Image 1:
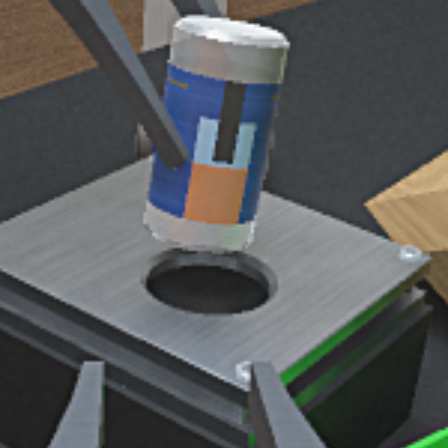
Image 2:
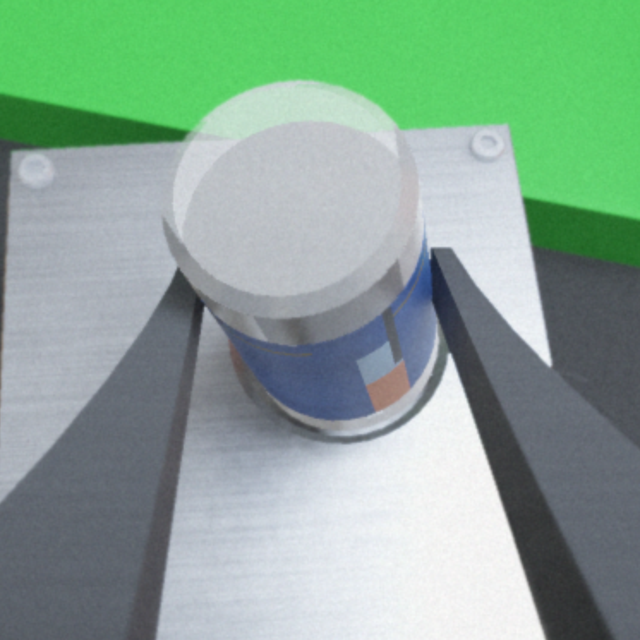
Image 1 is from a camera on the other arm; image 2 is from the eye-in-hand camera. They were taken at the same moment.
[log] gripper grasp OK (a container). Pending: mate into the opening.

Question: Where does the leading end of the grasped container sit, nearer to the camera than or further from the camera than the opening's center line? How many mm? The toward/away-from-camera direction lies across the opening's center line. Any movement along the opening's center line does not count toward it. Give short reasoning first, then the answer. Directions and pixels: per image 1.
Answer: Image 1: leading end at x=196, y=235, opening at x=209, y=278
Image 2: leading end at x=345, y=342, opening at x=339, y=334
Let g be the gap along the axis, d the offset away from image 1's camera, and s the offset to the right in image 1
s ≈ -4.5 mm
In image 1 it looks 12.0 mm out along the axis: 0.87 g + 0.49 d = 12.0
In image 2 it looks -1.1 mm out along the axis: 0.34 g - 0.71 d + 0.62 s = -1.1
Solving: g = 11.9 mm, d = 3.3 mm
Answer: 3.3 mm further
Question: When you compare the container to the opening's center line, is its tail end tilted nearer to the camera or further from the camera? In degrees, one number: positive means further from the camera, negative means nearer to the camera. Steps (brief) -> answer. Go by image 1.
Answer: If it were straight, the container would be seen about 63° from end-on
It's seen about 71° from end-on
Its tail end leans 71 - 63 = 8° further from the camera, so its leading end points nearer to the camera
Answer: 8
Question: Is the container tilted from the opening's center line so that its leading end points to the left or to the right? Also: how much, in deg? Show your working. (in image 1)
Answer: Leading end at x=196, y=235
50 mm back along its center line: x=226, y=66
If it were straight, that would be at x=208, y=71
The difference has a component of 17.0 px to the right
At about 3.69 px/mm, that's 17.0 / 3.69 = 4.6 mm
Its tail end leans asin(4.6 / 50) = 5° that way, so its leading end points to the left
Answer: 5° left
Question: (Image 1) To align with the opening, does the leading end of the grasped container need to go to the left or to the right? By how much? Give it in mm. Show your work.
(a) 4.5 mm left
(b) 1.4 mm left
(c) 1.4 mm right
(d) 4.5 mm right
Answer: Leading end at x=196, y=235, opening at x=209, y=278
Gap along the axis ≈ 12.0 mm
Pushed straight in, it lands at x=194, y=271
Its miss has a component of 15.5 px to the left
Scale that way ≈ 3.42 px/mm
Offset = 15.5 / 3.42 = 4.5 mm
Answer: d
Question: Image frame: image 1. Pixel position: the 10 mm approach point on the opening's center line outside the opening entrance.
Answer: x=211, y=248
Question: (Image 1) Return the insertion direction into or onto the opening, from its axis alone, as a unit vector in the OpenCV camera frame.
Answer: [-0.04, 0.83, 0.56]
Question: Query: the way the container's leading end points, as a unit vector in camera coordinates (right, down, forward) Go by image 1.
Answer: [-0.14, 0.89, 0.43]
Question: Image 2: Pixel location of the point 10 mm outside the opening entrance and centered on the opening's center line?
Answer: x=342, y=315
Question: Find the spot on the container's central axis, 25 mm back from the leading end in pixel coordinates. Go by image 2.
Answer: x=325, y=291
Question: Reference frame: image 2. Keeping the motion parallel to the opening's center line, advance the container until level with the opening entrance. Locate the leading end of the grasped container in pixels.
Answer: x=341, y=363
